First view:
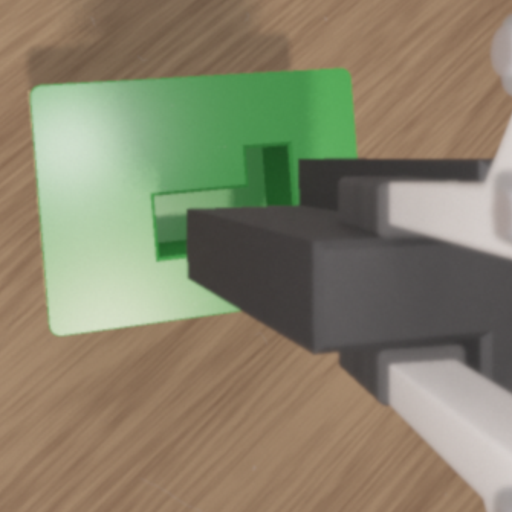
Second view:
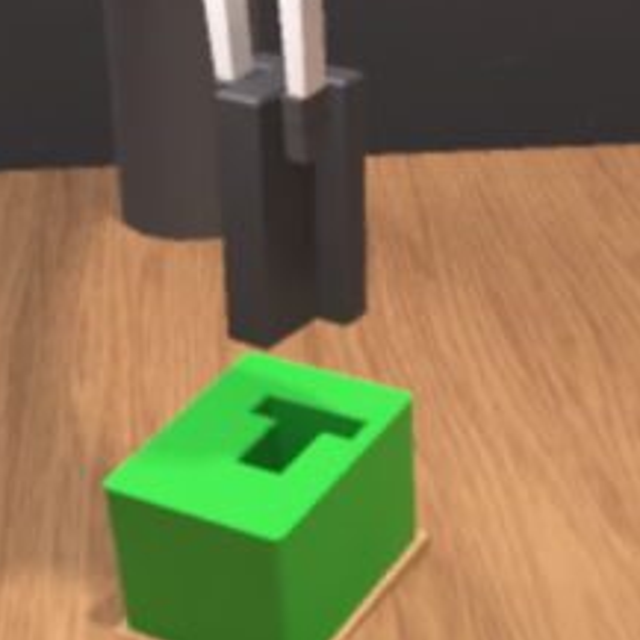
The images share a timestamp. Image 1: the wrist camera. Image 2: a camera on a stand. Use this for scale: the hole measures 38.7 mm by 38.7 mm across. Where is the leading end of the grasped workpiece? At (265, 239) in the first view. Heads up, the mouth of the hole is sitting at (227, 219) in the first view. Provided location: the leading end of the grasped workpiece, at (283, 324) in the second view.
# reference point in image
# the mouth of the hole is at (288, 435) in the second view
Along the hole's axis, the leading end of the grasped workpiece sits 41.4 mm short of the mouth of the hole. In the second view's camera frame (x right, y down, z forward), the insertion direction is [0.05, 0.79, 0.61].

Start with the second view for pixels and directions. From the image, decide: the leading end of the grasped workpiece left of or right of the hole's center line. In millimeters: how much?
1.4 mm right

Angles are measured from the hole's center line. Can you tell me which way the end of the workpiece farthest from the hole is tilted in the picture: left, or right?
Right

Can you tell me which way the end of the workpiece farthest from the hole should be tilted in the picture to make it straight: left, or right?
Left

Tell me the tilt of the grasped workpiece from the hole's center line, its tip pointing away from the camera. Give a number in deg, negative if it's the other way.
-4

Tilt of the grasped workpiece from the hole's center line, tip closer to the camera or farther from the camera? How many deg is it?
4° closer

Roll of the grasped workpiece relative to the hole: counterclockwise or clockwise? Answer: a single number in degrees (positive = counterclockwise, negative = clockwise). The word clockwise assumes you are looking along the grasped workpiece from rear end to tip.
-5
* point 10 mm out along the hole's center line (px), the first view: (234, 222)
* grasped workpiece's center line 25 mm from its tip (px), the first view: (304, 250)
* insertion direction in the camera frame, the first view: [-0.28, 0.00, 0.96]
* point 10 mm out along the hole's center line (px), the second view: (286, 409)
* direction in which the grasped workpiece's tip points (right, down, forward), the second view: [0.01, 0.84, 0.54]
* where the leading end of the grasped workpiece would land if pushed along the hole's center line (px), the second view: (292, 434)
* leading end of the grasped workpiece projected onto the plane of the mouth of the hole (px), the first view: (230, 223)
